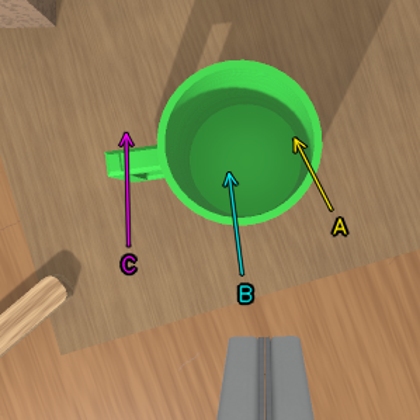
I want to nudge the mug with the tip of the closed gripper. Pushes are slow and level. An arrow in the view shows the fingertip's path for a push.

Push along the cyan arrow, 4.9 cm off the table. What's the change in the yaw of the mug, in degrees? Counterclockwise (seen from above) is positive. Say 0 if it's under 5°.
0
